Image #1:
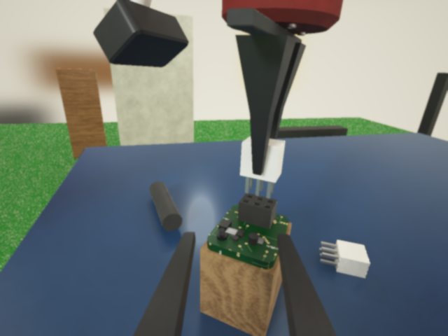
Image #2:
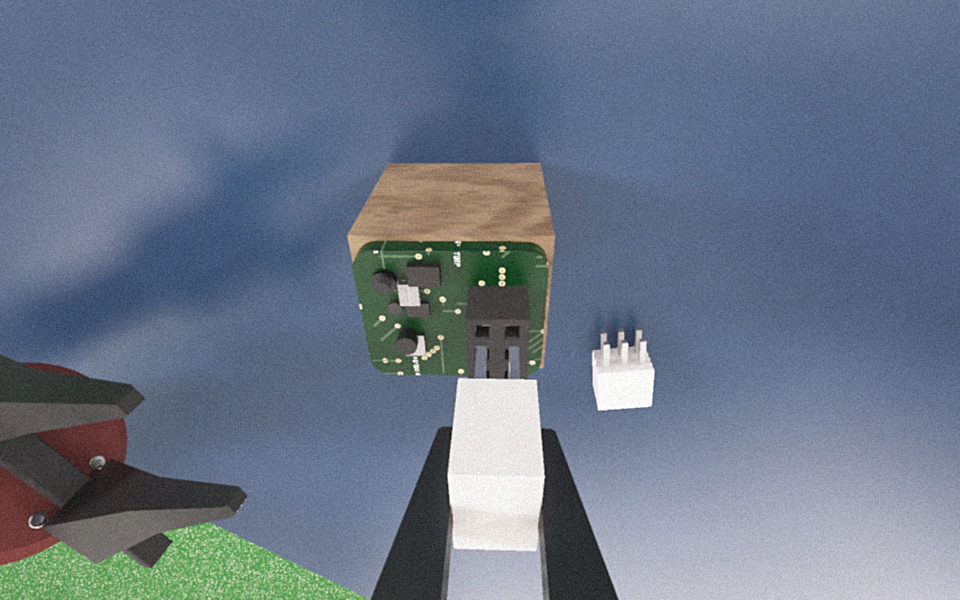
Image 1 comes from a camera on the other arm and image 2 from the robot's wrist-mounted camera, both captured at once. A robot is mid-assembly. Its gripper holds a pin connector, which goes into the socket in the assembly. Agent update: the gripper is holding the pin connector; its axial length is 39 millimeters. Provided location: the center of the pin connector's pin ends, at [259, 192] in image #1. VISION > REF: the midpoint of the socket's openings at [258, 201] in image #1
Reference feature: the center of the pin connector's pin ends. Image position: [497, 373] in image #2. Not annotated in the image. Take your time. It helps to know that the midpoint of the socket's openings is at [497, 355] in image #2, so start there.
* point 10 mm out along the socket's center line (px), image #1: [259, 189]
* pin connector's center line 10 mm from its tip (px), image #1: [260, 180]
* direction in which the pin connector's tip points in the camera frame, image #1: [-0.04, 0.92, 0.38]
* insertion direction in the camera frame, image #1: [-0.04, 0.92, 0.38]
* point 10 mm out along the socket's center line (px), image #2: [497, 382]
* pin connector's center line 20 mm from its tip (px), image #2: [496, 435]
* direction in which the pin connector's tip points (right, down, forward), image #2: [0.04, -0.57, 0.82]
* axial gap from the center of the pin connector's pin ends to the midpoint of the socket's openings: 0.7 cm
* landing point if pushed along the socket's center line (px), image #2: [497, 355]
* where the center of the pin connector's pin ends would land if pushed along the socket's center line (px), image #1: [258, 200]
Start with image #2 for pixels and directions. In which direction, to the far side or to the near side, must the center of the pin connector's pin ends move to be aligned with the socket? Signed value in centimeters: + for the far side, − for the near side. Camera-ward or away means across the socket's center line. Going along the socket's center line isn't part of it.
0.0
